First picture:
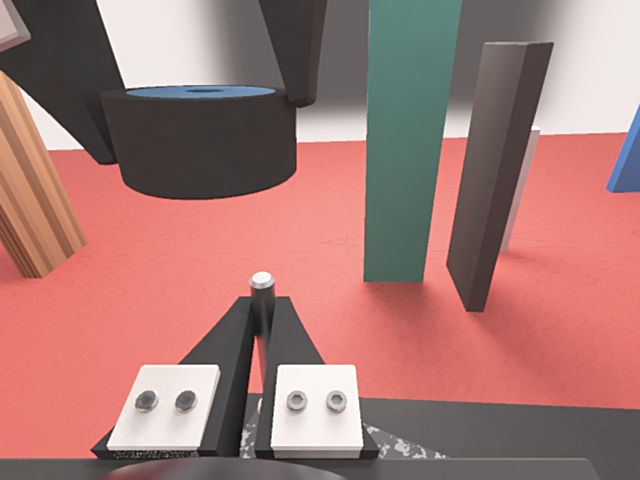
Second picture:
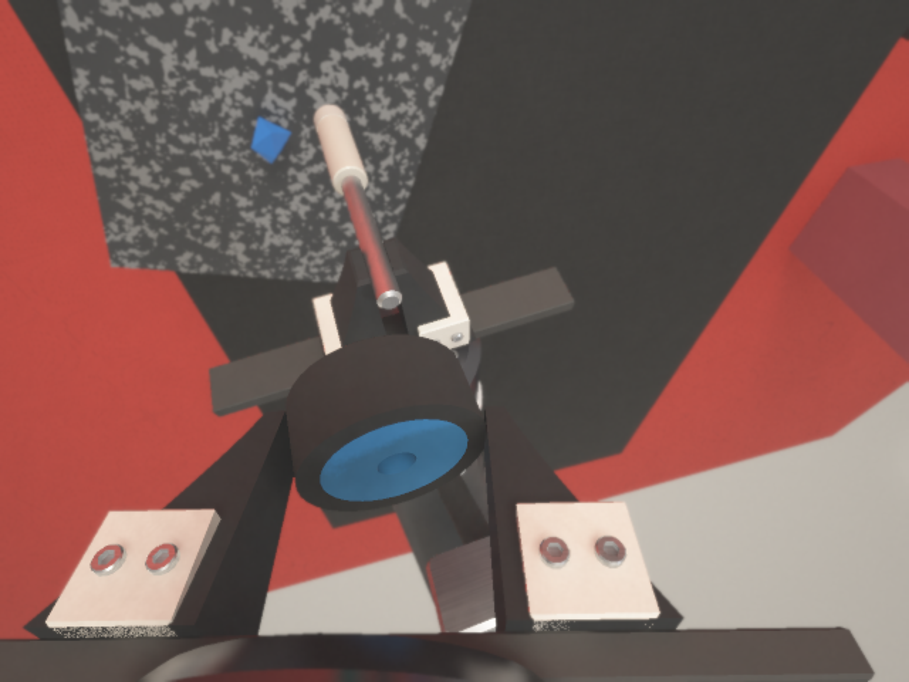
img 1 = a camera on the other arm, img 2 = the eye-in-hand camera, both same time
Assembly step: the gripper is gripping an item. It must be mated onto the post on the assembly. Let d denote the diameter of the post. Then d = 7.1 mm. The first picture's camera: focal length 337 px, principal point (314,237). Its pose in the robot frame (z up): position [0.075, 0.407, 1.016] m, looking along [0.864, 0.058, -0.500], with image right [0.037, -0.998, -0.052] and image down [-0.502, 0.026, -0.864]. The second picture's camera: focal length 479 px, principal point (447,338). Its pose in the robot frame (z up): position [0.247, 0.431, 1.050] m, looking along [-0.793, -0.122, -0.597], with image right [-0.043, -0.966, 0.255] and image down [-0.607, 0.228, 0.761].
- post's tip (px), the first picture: (261,277)
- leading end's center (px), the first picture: (215,171)
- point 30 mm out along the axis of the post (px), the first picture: (251,173)
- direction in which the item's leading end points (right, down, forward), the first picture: [-0.01, 0.88, 0.47]
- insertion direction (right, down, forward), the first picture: [0.00, 0.86, 0.51]
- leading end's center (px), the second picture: (377,393)
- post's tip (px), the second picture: (390,302)
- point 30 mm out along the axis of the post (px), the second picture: (420,393)
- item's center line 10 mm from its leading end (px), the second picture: (387,430)
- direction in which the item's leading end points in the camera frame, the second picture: [-0.31, -0.72, 0.62]
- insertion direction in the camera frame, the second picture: [-0.30, -0.75, 0.58]
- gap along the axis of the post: 29.1 mm
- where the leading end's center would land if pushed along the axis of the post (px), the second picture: (353,302)
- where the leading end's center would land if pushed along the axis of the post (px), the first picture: (230,268)
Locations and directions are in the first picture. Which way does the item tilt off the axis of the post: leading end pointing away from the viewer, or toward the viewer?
toward
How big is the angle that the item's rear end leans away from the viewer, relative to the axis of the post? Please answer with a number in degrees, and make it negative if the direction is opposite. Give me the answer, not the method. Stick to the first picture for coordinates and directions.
3
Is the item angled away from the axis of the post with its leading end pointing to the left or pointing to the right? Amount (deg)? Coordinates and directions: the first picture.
1° left
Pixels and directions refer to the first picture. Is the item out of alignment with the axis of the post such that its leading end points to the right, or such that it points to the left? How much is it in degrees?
1° left
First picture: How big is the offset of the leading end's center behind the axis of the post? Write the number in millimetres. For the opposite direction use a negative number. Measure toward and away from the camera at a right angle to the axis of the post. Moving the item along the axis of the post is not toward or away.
6.3
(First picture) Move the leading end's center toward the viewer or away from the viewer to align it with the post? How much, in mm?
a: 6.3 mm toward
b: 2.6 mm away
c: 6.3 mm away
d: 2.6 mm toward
a
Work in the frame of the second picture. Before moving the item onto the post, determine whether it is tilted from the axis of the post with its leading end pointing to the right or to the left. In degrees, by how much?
1° left
